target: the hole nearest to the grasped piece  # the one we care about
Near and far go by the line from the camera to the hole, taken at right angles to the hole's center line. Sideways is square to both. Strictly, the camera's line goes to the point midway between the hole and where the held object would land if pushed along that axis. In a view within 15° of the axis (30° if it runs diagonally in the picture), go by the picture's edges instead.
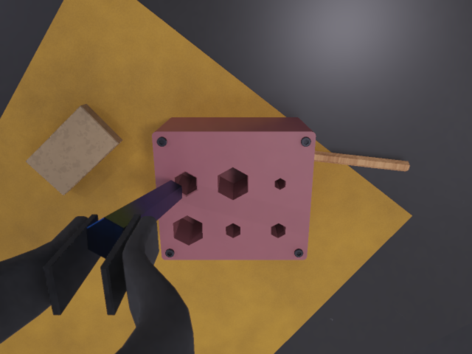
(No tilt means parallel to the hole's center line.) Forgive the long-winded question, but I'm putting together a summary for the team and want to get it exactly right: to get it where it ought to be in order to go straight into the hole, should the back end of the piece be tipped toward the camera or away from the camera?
Away
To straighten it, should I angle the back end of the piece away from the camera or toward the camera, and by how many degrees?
Away from the camera, 9 degrees
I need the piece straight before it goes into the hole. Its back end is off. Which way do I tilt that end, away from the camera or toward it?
Away from the camera.
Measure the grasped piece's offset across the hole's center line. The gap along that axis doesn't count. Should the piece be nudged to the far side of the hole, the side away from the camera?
No
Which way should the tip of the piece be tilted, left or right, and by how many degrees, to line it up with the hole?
Left, 8 degrees
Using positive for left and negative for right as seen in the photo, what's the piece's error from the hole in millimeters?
+5.3 mm
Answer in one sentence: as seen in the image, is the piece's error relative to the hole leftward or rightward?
Its error is leftward.
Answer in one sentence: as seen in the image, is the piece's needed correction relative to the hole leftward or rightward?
Its needed correction is rightward.
